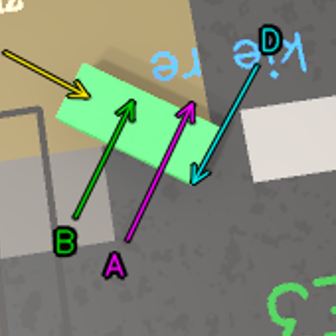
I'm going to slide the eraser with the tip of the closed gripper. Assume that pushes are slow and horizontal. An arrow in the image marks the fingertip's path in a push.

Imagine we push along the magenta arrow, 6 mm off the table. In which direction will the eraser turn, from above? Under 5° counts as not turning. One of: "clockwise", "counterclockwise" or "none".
counterclockwise

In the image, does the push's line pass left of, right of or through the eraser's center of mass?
Right of it

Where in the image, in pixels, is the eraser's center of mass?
[138, 125]

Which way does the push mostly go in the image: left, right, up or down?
up

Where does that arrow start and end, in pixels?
From [127, 240] to [192, 104]
